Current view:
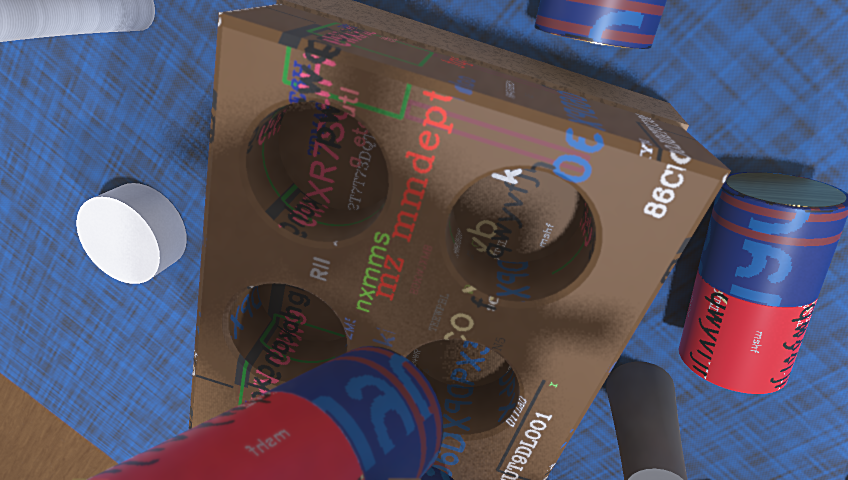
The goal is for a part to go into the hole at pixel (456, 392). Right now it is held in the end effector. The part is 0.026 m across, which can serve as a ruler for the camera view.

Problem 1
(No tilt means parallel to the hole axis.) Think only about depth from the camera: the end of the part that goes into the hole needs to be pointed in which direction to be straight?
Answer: Toward the camera
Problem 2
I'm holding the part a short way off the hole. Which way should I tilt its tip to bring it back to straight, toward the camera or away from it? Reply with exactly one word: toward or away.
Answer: toward
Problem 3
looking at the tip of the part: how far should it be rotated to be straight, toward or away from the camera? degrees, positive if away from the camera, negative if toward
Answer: -16°
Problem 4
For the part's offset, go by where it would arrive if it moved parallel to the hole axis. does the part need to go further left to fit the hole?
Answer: no
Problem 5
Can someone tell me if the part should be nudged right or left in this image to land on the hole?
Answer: It should be nudged right.
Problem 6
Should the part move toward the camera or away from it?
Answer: away
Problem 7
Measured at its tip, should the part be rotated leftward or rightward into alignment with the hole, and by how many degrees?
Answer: Leftward, 22°
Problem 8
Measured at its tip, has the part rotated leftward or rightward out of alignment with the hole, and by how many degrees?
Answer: Rightward, 22°
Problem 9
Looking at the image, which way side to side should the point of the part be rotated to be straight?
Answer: Left
